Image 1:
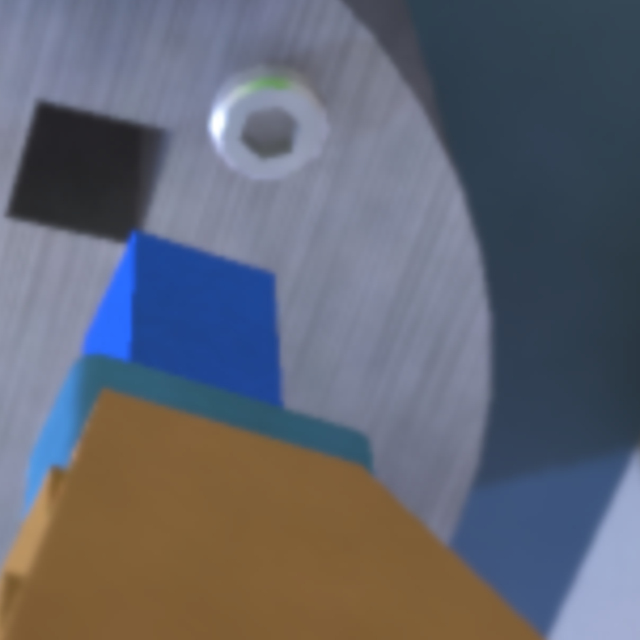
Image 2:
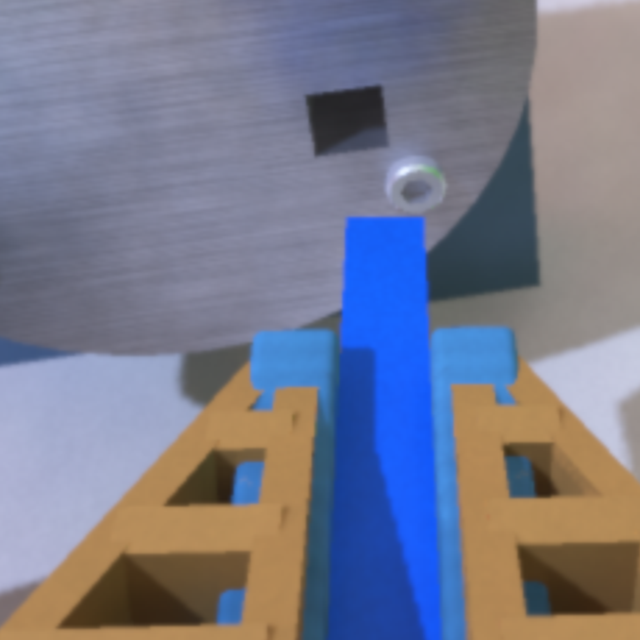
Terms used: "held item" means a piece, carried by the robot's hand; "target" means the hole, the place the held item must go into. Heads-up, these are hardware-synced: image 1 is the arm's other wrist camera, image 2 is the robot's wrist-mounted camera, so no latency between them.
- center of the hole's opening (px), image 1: (88, 174)
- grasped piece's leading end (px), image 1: (178, 306)
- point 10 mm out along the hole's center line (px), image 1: (82, 272)
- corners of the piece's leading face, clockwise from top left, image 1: (135, 229), (274, 273), (219, 380), (84, 339)
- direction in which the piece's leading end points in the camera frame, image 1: [0.00, -0.48, 0.88]
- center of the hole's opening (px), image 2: (347, 121)
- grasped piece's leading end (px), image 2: (385, 247)
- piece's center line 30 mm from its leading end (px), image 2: (384, 529)
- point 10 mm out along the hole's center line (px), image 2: (352, 181)
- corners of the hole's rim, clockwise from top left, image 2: (305, 95), (381, 84), (389, 146), (314, 156)
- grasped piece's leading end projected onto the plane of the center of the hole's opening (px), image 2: (374, 152)
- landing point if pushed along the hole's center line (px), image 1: (174, 156)

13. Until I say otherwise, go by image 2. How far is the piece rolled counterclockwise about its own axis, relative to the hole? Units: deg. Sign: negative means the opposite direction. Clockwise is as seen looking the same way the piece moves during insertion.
-6

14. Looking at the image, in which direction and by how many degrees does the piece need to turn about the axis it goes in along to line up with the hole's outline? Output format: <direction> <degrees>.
counterclockwise 6

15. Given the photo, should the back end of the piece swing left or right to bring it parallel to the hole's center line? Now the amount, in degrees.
right, 4 degrees

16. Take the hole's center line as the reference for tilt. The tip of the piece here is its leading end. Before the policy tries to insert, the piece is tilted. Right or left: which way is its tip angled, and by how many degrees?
Right, 4 degrees

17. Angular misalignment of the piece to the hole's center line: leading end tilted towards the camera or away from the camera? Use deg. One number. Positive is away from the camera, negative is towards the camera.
0

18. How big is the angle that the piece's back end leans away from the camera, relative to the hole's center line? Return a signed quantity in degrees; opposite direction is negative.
0

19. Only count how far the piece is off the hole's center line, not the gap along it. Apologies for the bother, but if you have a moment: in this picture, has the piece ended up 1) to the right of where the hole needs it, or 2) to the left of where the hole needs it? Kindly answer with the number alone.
1

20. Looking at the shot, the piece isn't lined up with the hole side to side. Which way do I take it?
Left

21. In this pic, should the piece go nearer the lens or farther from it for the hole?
Nearer

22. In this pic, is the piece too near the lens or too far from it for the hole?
Too far

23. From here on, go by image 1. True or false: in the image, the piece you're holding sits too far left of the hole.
False

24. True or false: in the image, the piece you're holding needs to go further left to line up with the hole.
True
